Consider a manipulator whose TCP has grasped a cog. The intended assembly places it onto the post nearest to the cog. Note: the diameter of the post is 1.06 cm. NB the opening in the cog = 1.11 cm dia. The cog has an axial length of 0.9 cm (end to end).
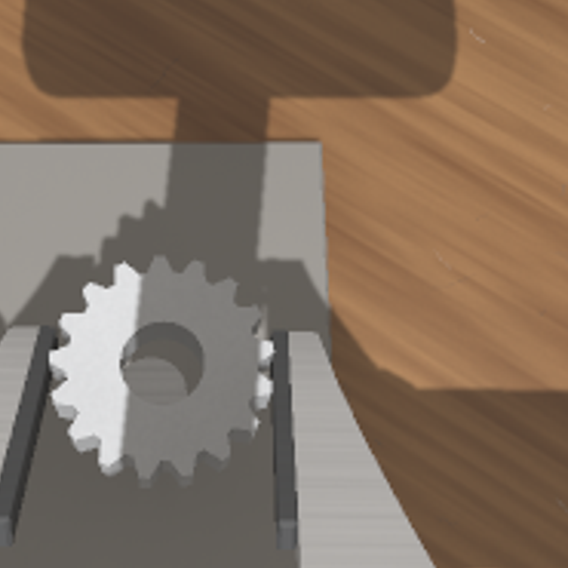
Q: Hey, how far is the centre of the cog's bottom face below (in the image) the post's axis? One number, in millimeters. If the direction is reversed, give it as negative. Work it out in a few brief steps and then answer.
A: Bottom at x=162, y=378, post at x=149, y=393
Gap along the axis ≈ 7.7 mm
Pushed straight on, it lands at x=165, y=391
Its miss has a component of 2.9 px toward the top of the picture
Scale that way ≈ 6.94 px/mm
Offset = 2.9 / 6.94 = 0.4 mm
Answer: -0.4
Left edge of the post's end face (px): x=113, y=393
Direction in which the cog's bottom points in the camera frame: [-0.07, 0.42, 0.90]
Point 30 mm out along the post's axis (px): x=135, y=338
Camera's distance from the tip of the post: 16.5 cm
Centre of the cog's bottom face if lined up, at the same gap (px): x=146, y=381
